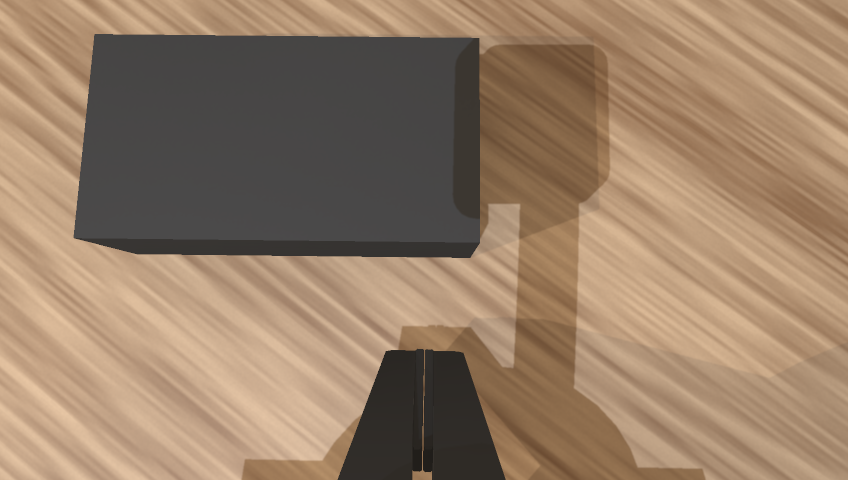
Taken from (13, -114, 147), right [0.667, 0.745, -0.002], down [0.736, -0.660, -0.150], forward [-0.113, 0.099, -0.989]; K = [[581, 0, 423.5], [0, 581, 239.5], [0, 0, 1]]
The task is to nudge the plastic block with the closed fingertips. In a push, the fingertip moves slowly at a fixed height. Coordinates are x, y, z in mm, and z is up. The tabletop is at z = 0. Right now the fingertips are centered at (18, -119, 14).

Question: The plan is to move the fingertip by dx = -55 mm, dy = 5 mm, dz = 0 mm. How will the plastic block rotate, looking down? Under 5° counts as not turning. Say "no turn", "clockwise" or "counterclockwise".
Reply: no turn

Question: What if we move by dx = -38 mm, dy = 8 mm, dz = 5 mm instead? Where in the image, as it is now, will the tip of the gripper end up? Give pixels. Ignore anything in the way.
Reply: (337, 211)
